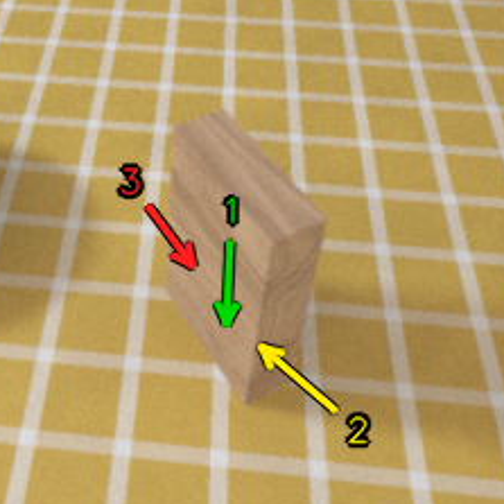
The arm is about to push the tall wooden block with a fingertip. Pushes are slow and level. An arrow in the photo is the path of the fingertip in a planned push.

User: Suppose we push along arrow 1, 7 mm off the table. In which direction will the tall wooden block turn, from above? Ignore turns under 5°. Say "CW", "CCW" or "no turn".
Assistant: CCW
